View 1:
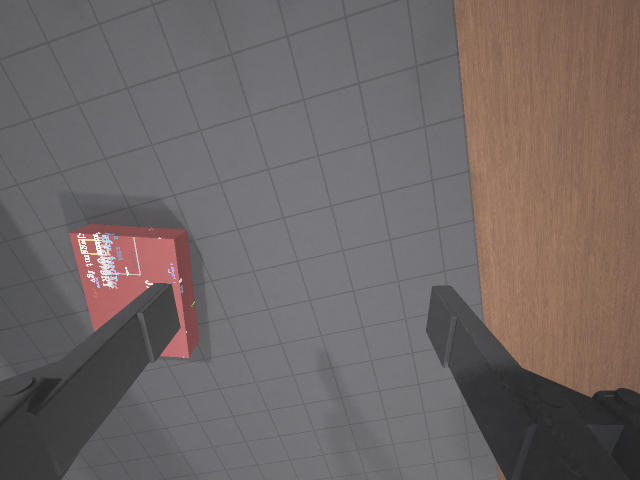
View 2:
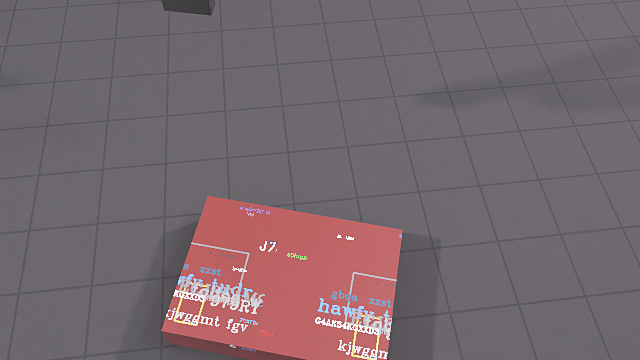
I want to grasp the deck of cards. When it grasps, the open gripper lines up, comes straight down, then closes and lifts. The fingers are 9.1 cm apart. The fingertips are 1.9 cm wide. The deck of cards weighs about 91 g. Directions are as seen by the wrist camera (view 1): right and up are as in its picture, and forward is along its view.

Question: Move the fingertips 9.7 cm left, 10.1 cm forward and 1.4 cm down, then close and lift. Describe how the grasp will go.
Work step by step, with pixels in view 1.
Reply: Open fingertips: (107, 294) and (235, 295)
Their height above the table: 1.2 cm
Way in: a finger hits the deck of cards at (102, 310).
Answer: A finger hits the deck of cards on the way in.

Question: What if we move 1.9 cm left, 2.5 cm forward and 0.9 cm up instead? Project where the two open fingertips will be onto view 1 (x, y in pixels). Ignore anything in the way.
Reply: (160, 274) and (364, 276)

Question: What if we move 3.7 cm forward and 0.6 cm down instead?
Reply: (213, 301) and (400, 303)

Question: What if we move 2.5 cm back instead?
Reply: (136, 324) and (460, 329)

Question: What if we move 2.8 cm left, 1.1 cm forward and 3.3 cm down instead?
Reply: (120, 382) and (347, 386)
